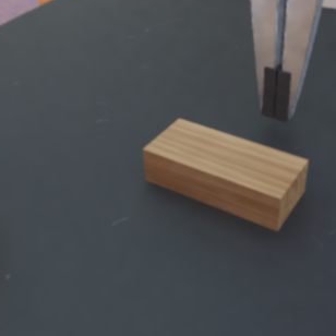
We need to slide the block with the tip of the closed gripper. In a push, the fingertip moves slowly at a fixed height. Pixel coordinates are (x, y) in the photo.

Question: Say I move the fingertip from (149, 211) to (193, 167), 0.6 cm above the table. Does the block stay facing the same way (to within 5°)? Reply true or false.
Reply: false
